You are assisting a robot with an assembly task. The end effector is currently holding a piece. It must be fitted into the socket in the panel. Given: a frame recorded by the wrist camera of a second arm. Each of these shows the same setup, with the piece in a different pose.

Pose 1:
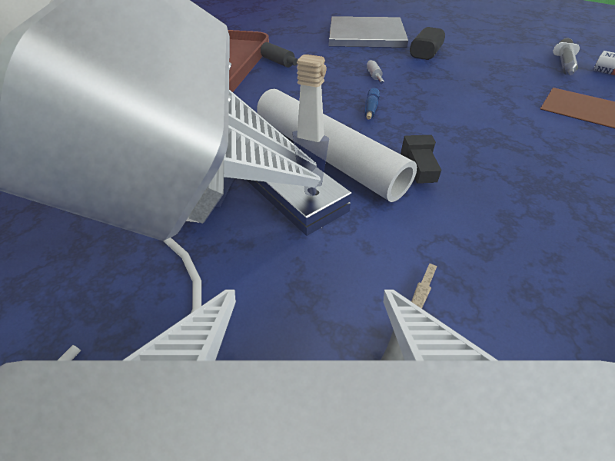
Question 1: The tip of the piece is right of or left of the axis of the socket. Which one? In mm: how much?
1.7 mm left
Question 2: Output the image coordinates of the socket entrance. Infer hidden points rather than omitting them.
[313, 191]

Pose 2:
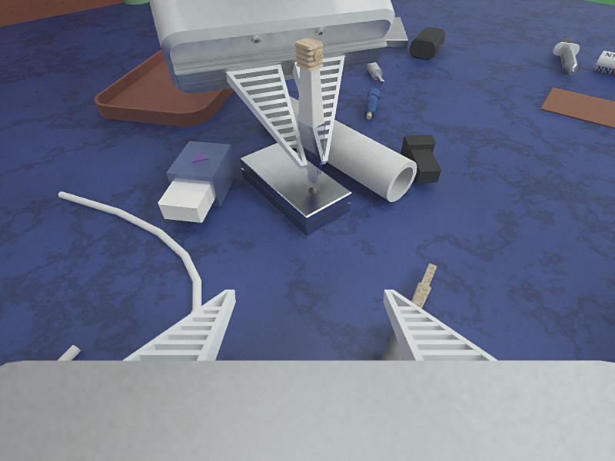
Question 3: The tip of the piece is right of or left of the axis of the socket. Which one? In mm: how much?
0.2 mm left
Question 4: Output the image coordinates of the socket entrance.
[313, 191]

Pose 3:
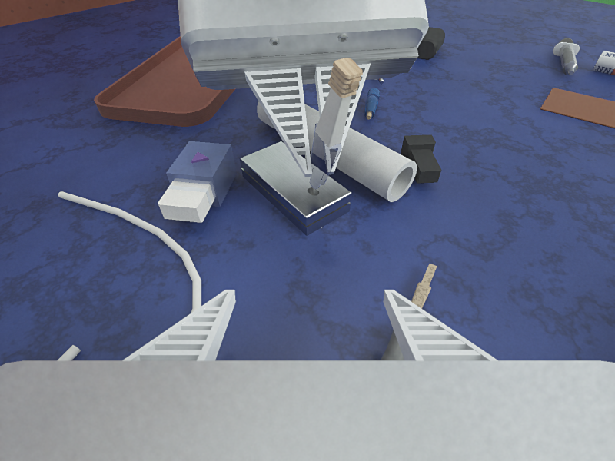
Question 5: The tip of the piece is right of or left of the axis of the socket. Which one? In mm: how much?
0.5 mm right
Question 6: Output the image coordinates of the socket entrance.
[313, 191]

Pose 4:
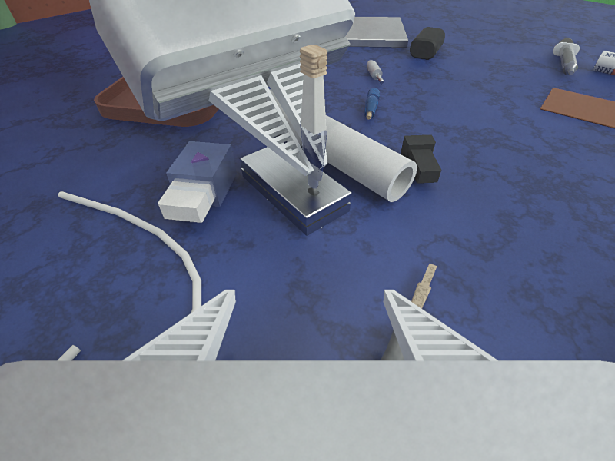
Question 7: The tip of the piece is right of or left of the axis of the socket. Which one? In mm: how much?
0.0 mm
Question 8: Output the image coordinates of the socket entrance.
[313, 191]

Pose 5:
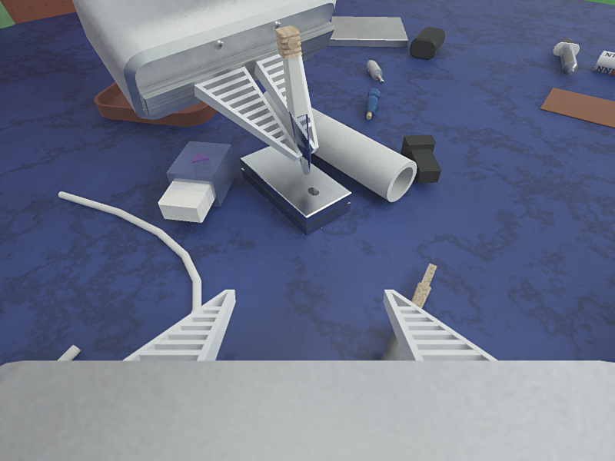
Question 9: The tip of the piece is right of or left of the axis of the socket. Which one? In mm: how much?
3.9 mm left
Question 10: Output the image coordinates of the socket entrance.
[313, 191]

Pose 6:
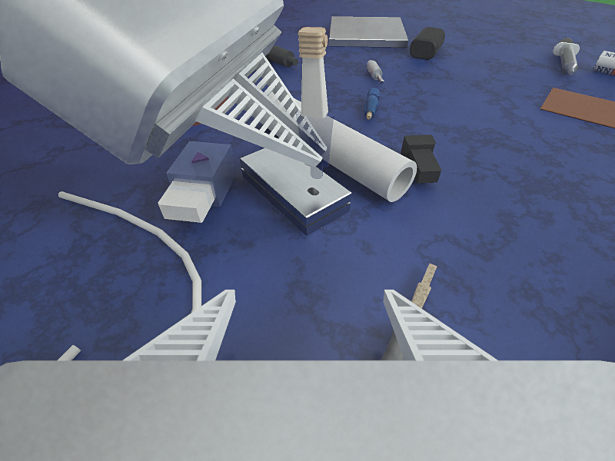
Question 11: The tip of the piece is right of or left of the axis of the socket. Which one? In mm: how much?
2.0 mm right
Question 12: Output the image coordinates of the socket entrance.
[313, 191]

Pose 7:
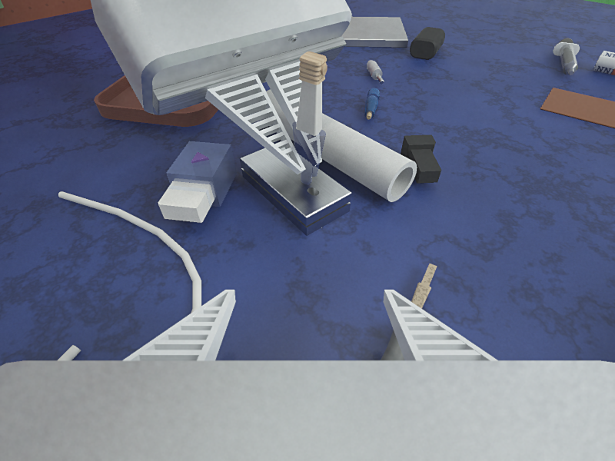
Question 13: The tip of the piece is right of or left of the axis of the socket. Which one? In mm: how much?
4.3 mm left
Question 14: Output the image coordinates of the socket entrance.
[313, 191]

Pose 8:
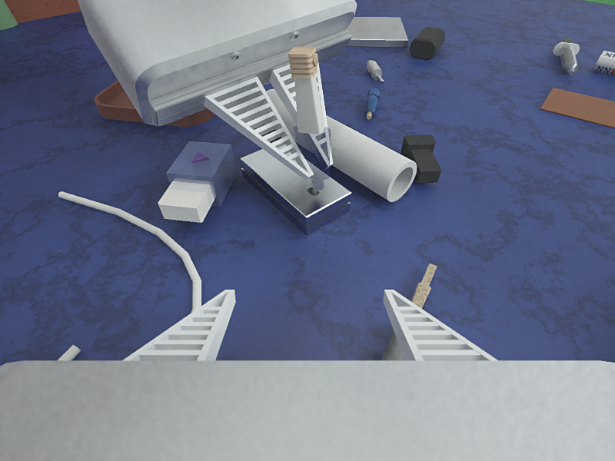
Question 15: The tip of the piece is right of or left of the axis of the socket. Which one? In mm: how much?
3.3 mm right
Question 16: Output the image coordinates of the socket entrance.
[313, 191]
